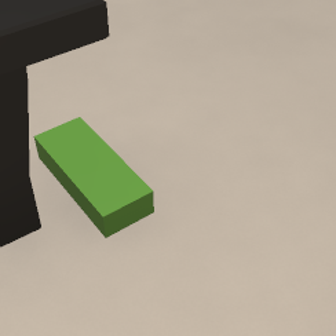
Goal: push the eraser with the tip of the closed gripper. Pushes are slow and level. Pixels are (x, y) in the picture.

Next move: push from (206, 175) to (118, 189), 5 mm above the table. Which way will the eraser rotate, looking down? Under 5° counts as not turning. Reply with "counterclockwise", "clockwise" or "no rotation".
clockwise
